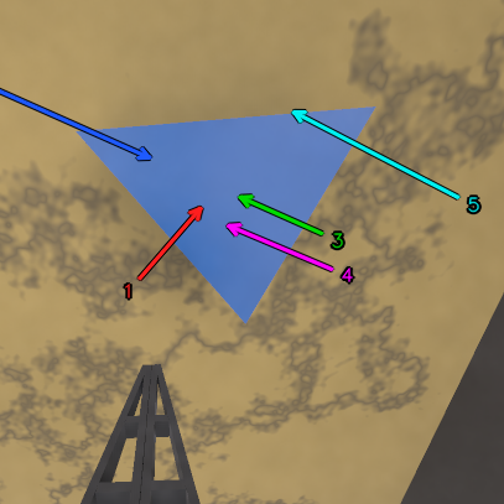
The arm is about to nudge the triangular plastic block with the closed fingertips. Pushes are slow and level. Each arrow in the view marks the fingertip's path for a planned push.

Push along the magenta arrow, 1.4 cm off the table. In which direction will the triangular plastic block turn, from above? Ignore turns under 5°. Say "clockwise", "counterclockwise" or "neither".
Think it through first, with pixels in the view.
The push goes from (331, 269) to (228, 225).
In the view, it goes mostly left.
The center of mass is at (221, 190).
The push's line passes below the center of mass.
Pushing left, below the center of mass, turns it clockwise.
Answer: clockwise
